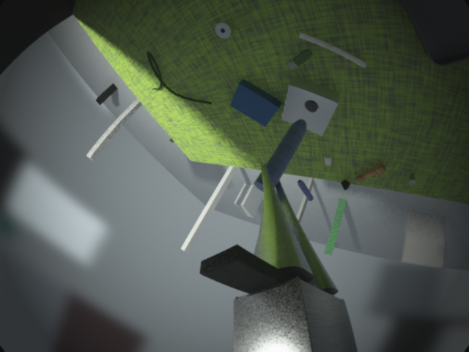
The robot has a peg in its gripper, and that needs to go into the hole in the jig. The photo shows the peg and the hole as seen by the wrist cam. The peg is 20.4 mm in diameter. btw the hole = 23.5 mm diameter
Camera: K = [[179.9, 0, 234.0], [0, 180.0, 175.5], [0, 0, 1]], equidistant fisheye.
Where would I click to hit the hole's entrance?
(311, 106)

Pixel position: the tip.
(302, 122)

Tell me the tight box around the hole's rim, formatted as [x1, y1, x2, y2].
[304, 100, 317, 111]

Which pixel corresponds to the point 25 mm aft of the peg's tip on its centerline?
(294, 136)

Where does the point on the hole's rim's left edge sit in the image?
(304, 103)

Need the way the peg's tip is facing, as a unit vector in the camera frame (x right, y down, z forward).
[0.56, -0.78, 0.28]

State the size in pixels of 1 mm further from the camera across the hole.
0.5

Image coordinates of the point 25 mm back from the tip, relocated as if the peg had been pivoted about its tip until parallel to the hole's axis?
(297, 136)

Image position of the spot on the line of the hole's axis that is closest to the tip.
(299, 141)

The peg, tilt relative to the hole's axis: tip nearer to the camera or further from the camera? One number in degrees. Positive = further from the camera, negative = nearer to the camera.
-5.5

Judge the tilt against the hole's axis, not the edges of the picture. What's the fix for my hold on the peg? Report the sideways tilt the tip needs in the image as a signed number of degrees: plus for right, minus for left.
-7.4°

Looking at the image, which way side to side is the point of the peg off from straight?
Right

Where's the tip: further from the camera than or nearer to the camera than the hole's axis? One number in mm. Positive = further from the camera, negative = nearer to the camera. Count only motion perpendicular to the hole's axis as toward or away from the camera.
-33.9

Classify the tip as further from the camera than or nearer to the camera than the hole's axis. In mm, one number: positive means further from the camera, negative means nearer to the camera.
-33.9
